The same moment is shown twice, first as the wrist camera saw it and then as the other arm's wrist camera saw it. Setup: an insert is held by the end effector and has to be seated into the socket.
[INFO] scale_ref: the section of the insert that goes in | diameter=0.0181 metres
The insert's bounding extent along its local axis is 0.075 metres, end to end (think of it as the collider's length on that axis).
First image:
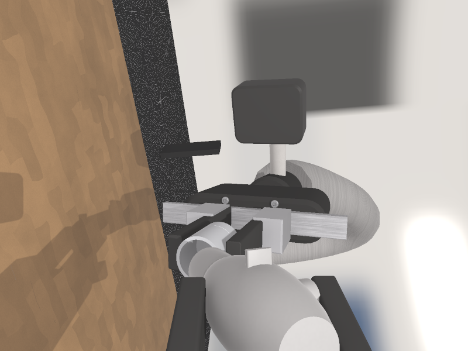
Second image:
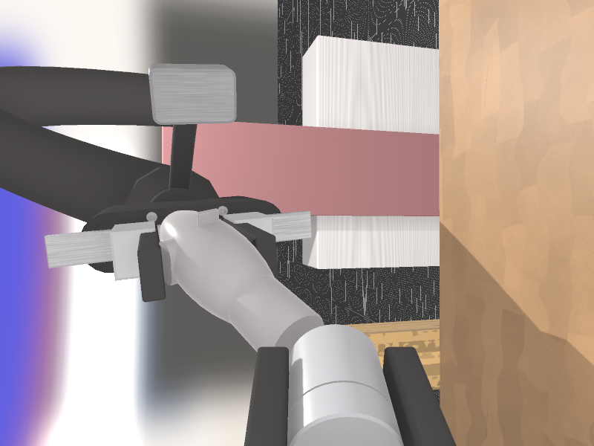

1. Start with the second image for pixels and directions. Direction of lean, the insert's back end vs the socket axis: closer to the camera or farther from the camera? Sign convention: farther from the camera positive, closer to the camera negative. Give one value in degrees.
-13
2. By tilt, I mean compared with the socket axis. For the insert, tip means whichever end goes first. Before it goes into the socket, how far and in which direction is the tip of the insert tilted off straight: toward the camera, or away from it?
13° away from the camera
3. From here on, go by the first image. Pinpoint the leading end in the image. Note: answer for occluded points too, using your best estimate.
(209, 269)
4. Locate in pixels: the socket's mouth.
(198, 260)
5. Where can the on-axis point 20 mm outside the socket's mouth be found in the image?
(177, 277)
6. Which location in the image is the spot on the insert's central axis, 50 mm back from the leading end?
(259, 310)
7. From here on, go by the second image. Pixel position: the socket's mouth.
(333, 362)
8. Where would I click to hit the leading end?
(299, 344)
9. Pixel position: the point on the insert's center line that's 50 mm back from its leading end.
(208, 257)
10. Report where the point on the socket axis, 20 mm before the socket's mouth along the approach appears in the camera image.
(328, 317)
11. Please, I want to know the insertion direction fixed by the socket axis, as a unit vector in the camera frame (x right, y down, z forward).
[0.00, 0.34, -0.94]
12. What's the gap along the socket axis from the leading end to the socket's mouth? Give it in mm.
7 mm
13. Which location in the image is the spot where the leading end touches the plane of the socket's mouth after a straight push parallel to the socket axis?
(299, 363)
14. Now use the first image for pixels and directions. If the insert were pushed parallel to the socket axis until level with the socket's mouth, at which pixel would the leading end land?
(216, 262)
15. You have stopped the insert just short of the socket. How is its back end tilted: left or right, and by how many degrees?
Right, 37°
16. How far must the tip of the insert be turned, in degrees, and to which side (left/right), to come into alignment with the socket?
37 degrees, right
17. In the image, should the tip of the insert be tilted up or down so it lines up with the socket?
up
